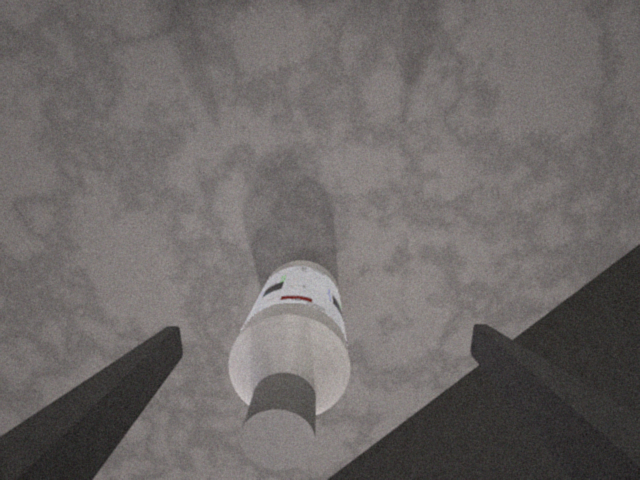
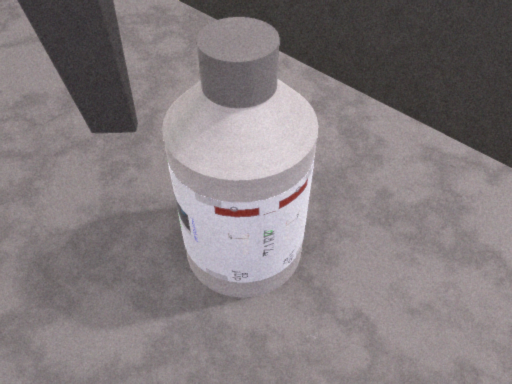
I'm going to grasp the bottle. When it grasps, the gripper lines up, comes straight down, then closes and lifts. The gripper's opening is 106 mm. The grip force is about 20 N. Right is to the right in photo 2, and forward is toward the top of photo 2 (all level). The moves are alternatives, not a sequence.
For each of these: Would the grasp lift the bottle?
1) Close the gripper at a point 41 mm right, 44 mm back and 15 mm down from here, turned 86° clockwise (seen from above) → No.
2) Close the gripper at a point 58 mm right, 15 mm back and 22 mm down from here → No.
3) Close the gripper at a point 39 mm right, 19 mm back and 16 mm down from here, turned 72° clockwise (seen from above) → Yes.
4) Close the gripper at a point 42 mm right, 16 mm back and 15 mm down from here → Yes.
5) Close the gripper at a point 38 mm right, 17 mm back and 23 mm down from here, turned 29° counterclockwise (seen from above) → Yes.
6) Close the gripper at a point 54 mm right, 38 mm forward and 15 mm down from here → No.
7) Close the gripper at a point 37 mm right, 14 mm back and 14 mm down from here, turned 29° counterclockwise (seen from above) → Yes.
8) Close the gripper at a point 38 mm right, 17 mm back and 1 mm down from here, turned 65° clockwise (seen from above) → Yes.
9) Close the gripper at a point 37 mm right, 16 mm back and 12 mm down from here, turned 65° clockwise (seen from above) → Yes.
